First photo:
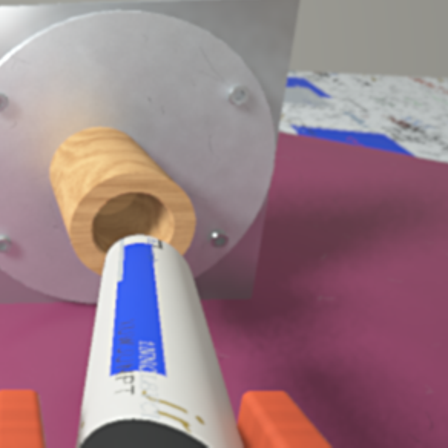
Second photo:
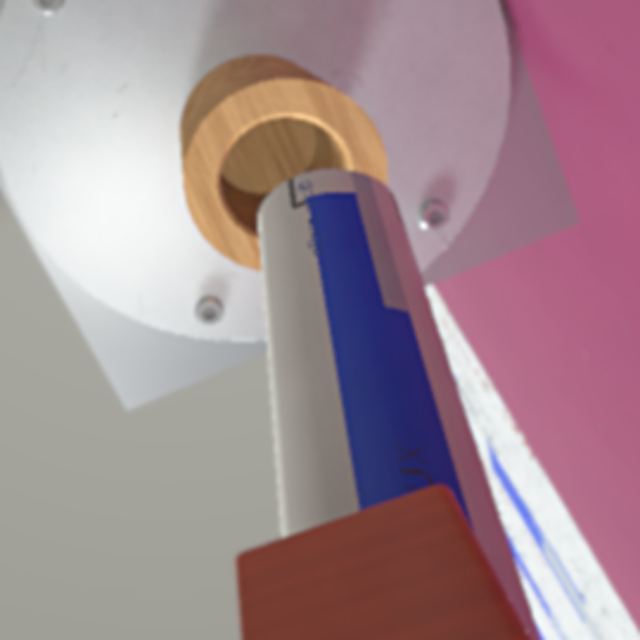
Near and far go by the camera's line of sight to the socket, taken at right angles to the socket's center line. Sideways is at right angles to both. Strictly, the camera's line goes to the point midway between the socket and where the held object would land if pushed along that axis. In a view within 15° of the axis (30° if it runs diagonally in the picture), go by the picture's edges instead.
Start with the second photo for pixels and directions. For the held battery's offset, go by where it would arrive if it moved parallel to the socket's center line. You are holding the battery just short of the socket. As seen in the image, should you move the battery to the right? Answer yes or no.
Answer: No
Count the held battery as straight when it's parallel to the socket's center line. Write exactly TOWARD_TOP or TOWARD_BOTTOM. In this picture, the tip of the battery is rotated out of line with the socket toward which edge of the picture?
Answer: TOWARD_TOP
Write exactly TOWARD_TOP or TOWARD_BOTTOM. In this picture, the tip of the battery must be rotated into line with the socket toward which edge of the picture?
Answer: TOWARD_BOTTOM
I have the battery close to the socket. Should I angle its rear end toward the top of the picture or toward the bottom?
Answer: Top
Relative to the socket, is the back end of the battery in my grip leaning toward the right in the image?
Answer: No
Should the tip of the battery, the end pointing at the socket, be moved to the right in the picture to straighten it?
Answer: No
